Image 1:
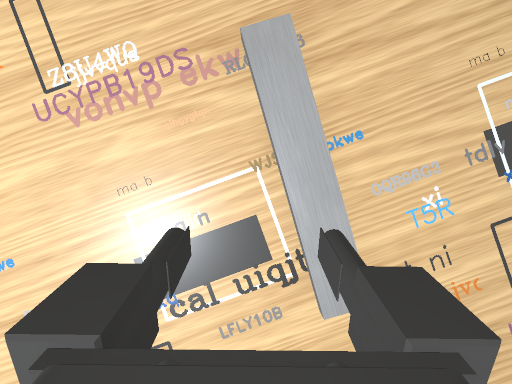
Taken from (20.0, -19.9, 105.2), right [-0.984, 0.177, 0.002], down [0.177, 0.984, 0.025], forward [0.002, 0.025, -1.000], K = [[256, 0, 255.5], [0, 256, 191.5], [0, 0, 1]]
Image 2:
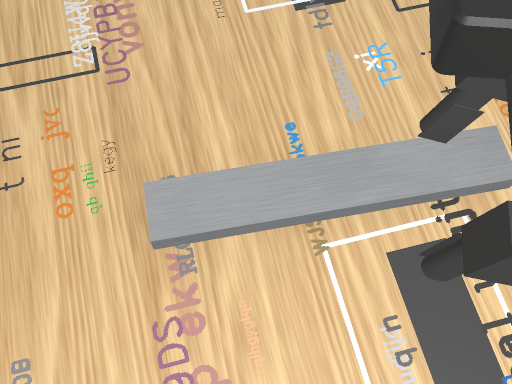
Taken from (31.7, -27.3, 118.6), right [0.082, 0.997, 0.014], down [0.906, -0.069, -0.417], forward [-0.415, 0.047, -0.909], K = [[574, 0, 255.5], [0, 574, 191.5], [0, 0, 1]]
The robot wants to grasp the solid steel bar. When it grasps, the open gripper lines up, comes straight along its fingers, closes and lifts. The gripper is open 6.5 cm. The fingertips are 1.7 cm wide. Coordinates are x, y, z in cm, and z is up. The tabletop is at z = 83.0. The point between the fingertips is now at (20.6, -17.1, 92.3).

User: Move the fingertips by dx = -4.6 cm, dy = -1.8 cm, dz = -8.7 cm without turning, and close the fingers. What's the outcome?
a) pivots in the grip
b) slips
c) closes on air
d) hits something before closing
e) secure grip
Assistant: a

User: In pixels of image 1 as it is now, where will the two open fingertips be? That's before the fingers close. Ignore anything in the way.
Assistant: (266, 187) and (343, 188)

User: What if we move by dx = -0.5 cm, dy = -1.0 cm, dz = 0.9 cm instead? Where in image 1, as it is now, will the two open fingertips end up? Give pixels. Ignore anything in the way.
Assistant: (192, 223) and (330, 225)

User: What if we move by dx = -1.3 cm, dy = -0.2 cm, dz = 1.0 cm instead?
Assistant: (211, 236) and (350, 238)

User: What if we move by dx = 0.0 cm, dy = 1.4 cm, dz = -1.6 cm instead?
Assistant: (202, 259) and (316, 260)

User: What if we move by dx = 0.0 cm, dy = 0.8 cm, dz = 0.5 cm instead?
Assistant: (190, 259) and (324, 261)
